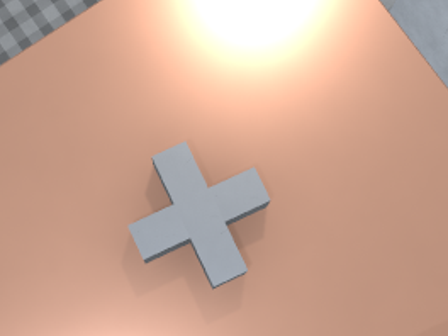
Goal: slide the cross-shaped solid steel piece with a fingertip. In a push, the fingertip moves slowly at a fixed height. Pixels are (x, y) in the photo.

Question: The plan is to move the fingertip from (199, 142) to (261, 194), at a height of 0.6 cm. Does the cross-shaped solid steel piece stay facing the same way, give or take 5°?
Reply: No
